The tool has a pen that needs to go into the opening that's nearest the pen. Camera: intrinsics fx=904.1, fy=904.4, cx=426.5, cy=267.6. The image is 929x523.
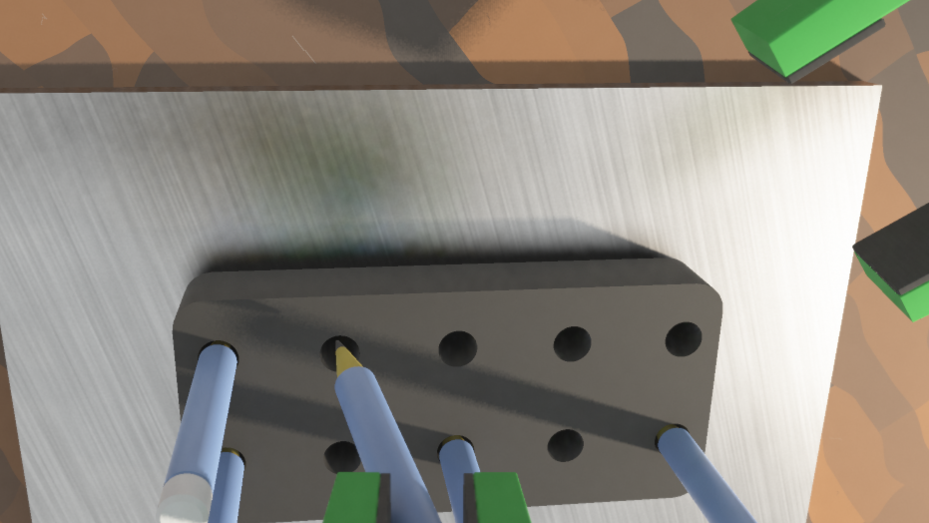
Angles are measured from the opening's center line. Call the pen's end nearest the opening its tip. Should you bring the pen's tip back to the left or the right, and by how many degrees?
The right, 10°
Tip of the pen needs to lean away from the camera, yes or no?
Yes
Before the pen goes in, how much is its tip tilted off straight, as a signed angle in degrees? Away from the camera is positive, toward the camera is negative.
-6°
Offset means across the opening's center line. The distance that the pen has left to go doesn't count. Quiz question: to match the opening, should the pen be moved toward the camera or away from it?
Away from it
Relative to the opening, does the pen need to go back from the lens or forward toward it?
Back from the lens, 8.0 mm.
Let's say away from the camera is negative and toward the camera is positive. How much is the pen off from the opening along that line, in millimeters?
+8.0 mm
